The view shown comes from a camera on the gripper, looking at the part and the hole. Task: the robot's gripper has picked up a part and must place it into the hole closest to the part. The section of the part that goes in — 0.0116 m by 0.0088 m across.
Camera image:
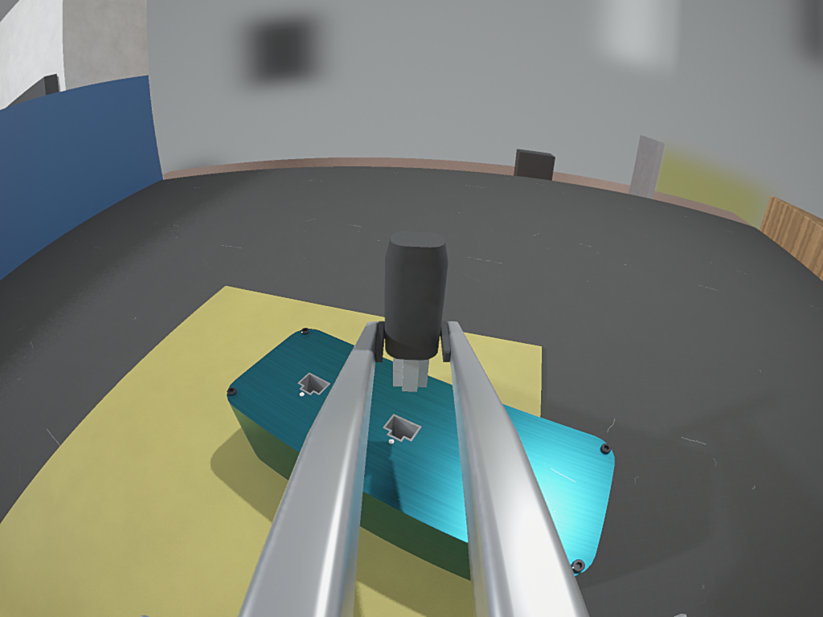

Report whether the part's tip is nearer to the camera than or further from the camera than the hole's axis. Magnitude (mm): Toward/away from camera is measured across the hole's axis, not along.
nearer, 1.3 mm

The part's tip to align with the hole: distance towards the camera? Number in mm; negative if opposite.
-1.3

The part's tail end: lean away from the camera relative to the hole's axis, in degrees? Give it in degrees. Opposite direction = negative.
0

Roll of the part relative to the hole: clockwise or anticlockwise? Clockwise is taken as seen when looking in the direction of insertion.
anticlockwise

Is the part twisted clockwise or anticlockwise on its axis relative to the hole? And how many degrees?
anticlockwise, 29 deg

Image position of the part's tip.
[409, 380]

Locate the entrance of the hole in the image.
[402, 427]

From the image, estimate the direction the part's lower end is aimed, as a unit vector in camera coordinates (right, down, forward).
[-0.04, 0.82, 0.57]

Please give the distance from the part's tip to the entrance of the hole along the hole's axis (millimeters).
29.9 mm

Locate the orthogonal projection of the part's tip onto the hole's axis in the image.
[402, 377]
